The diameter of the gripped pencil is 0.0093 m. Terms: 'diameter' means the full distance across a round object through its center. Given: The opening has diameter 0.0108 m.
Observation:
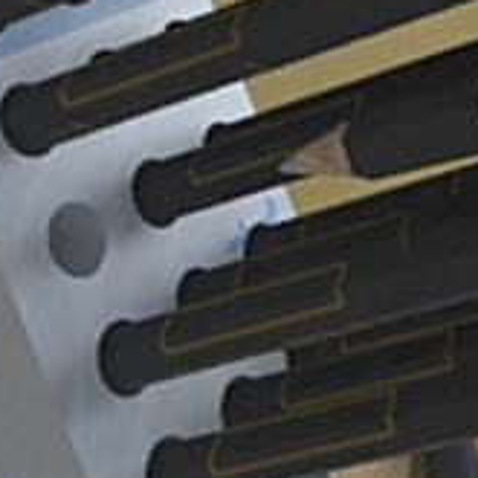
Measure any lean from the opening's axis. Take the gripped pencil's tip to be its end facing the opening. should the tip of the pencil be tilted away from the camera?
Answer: yes
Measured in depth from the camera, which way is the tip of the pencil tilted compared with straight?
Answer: Toward the camera
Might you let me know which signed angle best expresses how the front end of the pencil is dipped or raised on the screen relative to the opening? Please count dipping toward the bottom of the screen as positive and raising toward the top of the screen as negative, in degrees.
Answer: -3°
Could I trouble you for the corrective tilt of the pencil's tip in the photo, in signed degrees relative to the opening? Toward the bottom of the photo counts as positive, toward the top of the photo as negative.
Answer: +3°
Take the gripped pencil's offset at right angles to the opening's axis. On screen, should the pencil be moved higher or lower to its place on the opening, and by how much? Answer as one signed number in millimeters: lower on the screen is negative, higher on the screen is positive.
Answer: -1 mm
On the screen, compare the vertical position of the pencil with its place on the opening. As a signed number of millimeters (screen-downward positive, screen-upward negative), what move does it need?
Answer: +1 mm
